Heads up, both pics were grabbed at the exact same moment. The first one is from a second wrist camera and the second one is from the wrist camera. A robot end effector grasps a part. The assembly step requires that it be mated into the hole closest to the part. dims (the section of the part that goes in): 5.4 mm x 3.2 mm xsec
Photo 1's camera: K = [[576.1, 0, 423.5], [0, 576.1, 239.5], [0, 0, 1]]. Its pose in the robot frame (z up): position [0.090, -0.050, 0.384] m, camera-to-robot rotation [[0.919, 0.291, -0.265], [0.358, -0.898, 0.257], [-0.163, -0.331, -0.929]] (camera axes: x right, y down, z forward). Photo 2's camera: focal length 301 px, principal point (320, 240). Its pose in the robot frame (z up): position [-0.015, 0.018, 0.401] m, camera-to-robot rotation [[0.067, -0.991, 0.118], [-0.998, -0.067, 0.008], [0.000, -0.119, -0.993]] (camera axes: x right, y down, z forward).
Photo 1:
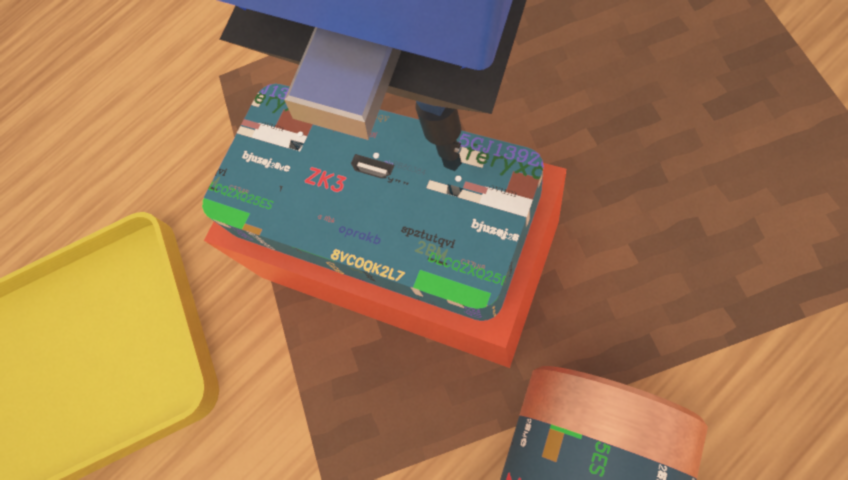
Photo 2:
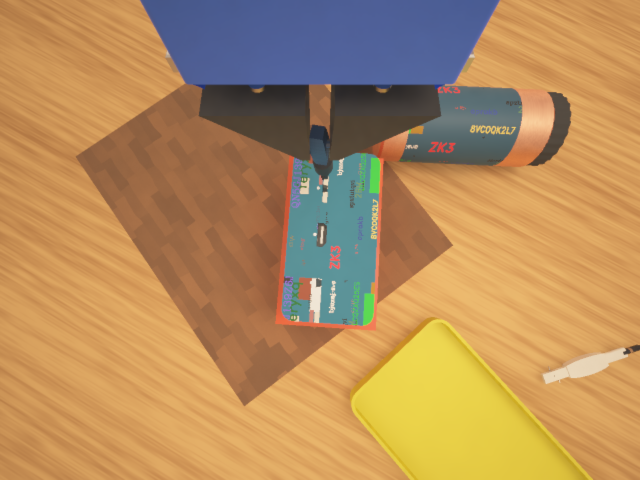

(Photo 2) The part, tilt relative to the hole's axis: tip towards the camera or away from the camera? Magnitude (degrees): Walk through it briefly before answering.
Tip at (325, 176)
50 mm back along its center line: (319, 144)
If it were straight, that would be at (327, 139)
The difference has a component of 5.7 px towards the camera
At about 2.18 px/mm, that's 5.7 / 2.18 = 2.6 mm
Its top leans asin(2.6 / 50) = 3° that way, so its tip points away from the camera
So: 3° away
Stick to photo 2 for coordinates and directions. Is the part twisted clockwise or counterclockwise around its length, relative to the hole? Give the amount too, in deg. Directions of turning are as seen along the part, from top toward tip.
7° clockwise
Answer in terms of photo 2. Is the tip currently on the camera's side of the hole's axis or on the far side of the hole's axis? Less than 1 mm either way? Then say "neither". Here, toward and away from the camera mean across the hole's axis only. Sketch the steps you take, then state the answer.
Photo 2: tip at (325, 176), hole at (325, 188)
Photo 1: tip at (452, 167), hole at (453, 190)
Let g be the gap along the axis, d the offset away from photo 2's camera, and s the offset to the right in photo 2
s ≈ 0.0 mm
In photo 2 it looks 7.1 mm out along the axis: 0.28 g + 0.96 d = 7.1
In photo 1 it looks 7.0 mm out along the axis: 0.43 g - 0.51 d - 0.75 s = 7.0
Solving: g = 18.6 mm, d = 2.0 mm
So: far side
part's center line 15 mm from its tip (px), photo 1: (445, 139)
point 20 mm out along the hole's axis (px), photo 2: (325, 178)
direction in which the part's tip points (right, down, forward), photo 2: [0.07, 0.07, 0.99]
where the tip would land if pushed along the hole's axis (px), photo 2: (325, 185)
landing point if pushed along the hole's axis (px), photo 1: (459, 192)
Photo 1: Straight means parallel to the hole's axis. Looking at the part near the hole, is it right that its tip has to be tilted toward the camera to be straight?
No
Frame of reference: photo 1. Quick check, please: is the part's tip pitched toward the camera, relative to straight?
Yes
